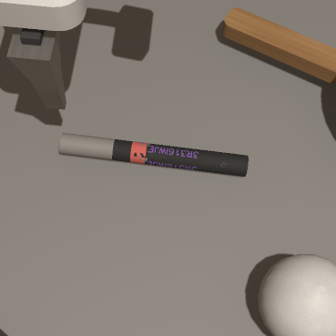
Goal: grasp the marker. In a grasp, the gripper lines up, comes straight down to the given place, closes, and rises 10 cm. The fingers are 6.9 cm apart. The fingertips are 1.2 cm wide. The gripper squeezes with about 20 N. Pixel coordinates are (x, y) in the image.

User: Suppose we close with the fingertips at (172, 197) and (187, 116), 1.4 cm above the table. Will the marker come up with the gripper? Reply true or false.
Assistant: false
